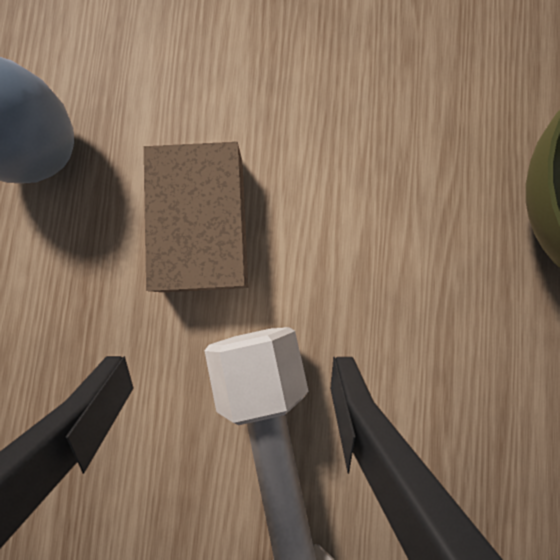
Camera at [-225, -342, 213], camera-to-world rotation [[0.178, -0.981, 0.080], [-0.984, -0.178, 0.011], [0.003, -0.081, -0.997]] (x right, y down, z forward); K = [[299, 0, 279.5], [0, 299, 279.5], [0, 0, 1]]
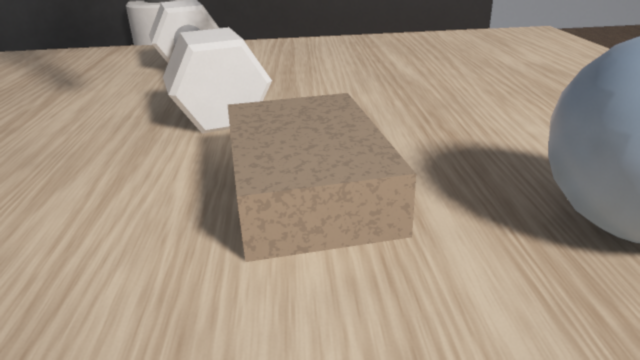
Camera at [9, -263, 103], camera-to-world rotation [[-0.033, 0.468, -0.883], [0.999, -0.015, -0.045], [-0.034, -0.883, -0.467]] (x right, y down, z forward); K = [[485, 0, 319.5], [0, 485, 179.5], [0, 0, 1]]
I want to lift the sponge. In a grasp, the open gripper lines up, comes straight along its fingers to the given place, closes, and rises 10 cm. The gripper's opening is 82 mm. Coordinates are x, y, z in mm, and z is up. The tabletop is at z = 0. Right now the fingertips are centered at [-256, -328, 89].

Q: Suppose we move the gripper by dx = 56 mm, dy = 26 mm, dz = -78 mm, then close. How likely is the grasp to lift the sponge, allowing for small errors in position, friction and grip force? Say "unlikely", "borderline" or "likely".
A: unlikely

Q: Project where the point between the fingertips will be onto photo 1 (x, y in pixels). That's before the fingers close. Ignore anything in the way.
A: [228, 256]

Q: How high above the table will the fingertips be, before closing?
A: 11 mm

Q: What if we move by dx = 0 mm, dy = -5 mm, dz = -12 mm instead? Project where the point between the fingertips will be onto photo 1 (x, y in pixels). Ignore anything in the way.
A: [245, 368]

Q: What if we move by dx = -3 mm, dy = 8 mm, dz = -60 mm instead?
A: [232, 352]
